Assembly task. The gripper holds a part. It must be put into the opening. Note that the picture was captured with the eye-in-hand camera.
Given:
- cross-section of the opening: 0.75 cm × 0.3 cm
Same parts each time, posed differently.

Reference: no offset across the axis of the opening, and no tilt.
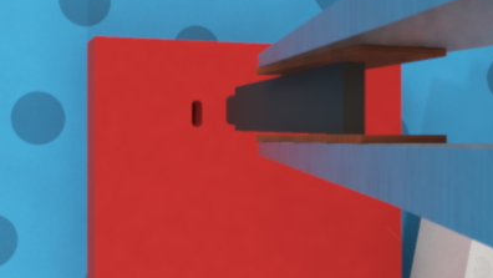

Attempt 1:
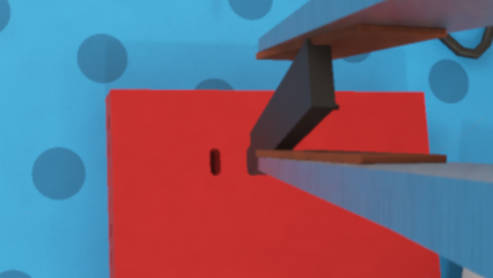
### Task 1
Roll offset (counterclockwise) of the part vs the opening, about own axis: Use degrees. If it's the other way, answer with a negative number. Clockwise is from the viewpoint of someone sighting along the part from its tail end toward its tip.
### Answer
-3
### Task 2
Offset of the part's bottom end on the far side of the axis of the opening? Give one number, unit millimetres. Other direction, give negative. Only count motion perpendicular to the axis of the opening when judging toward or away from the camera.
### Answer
+1.4
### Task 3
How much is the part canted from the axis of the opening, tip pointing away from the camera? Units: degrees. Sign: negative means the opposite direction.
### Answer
+2
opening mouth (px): (215, 161)
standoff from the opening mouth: 23.4 mm

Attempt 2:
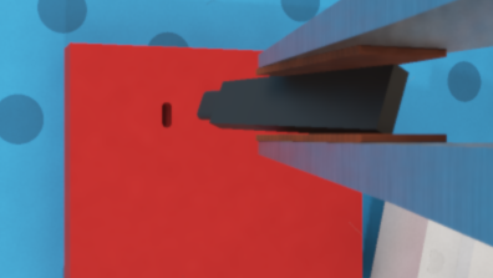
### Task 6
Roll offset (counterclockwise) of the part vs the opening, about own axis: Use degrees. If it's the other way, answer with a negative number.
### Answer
-21
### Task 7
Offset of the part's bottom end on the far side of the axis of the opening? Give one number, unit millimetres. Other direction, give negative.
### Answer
-2.9
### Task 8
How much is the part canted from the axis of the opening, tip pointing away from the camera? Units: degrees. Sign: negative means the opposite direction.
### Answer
-16
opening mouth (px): (166, 114)
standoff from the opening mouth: 40.6 mm

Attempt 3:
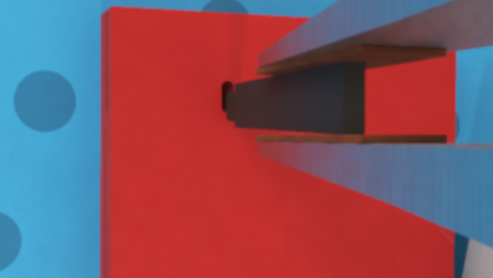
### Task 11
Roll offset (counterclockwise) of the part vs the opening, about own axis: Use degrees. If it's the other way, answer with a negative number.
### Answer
0
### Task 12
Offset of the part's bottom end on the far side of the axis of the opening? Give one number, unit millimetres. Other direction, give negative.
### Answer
+0.6
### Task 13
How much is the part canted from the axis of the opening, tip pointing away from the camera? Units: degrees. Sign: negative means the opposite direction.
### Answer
0
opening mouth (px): (227, 96)
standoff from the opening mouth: 0.2 mm

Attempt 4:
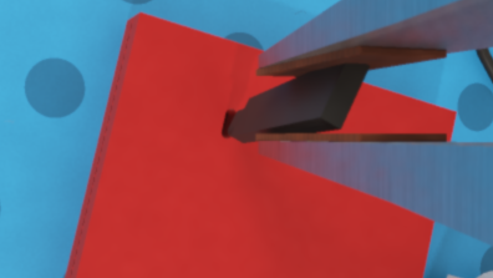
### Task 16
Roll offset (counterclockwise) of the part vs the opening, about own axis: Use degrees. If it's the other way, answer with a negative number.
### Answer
-15
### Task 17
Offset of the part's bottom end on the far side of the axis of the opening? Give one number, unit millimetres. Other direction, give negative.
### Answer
+0.1
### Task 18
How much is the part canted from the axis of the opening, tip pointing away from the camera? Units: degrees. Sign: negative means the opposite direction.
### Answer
+4
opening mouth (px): (229, 123)
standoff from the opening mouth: 4.4 mm

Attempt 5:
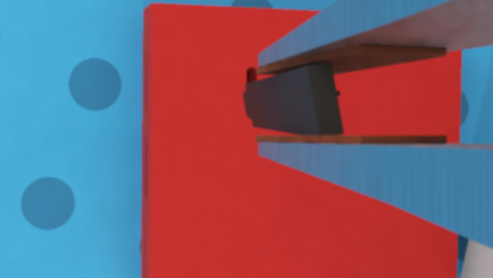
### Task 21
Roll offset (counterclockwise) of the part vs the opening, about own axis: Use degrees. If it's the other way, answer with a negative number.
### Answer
+11
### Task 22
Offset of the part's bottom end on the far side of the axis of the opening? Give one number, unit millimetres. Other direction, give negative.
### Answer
-8.7
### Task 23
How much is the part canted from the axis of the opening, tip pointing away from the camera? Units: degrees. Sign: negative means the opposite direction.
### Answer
+6
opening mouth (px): (251, 80)
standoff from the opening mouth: 21.5 mm

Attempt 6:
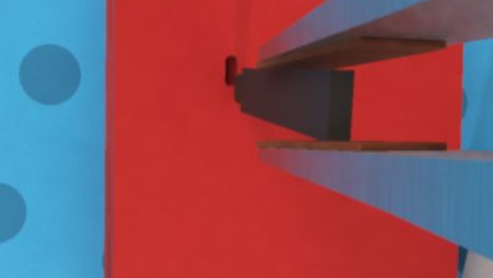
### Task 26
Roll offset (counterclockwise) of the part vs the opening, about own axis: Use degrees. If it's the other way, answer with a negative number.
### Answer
0
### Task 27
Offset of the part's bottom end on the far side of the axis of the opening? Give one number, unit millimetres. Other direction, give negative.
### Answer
+1.4
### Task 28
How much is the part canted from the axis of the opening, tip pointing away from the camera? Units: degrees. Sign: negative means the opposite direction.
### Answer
+4
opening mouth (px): (231, 71)
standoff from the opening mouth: 0.5 mm
